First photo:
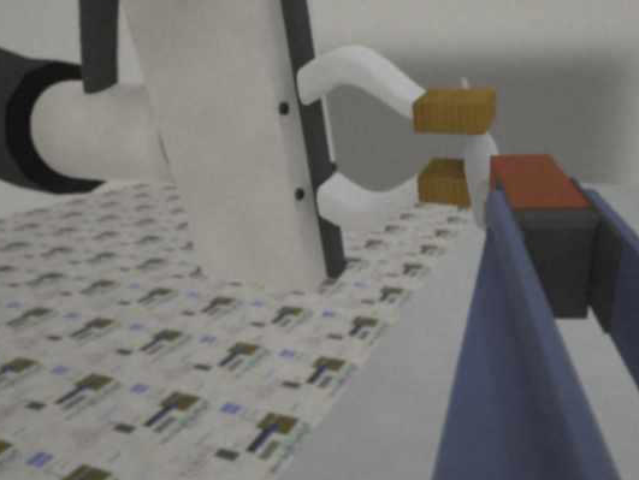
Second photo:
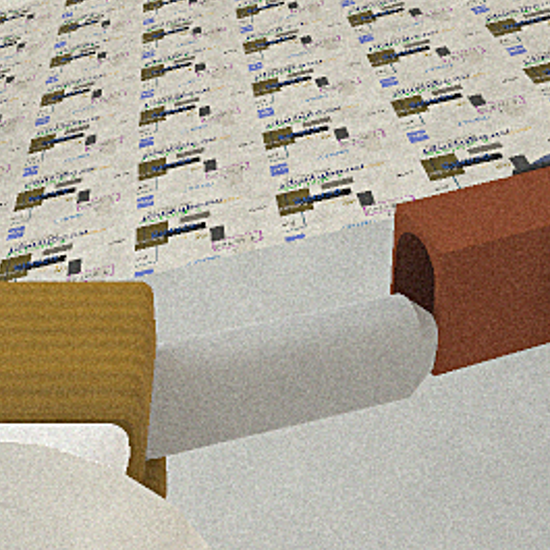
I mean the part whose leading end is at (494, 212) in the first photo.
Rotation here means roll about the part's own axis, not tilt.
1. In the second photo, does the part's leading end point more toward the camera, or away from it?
Away
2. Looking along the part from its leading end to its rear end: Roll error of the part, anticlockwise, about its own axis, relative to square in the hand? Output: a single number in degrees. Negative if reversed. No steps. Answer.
-2.2
